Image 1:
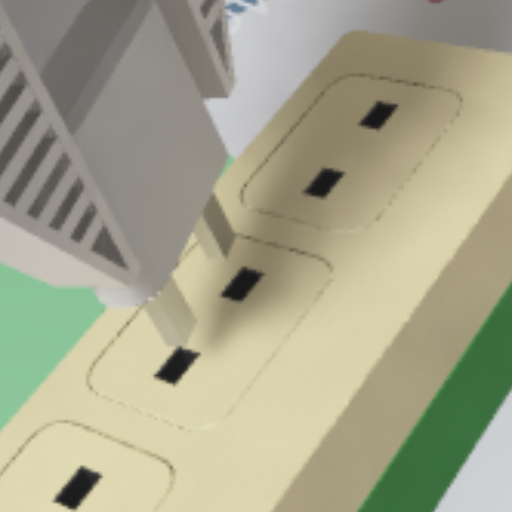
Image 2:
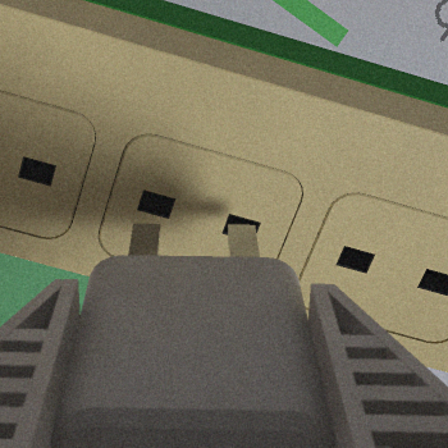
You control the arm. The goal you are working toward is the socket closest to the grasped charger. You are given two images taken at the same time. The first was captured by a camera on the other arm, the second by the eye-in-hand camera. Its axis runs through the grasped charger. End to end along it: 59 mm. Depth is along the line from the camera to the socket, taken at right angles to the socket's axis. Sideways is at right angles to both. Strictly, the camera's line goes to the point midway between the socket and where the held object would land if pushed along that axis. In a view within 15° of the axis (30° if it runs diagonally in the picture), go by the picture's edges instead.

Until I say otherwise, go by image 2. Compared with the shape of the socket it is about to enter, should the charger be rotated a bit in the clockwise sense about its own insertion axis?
Yes

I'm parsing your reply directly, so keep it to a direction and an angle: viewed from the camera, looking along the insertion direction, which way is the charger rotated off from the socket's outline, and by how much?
counterclockwise 17°

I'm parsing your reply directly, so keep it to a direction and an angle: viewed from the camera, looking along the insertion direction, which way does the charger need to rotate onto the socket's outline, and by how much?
clockwise 17°

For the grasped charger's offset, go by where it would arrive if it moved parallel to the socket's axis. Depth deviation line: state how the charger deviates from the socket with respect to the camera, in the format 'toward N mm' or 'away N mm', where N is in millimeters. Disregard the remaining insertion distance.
toward 1.6 mm

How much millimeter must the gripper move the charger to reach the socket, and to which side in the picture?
1.2 mm to the right

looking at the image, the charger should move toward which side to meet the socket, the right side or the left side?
the right side
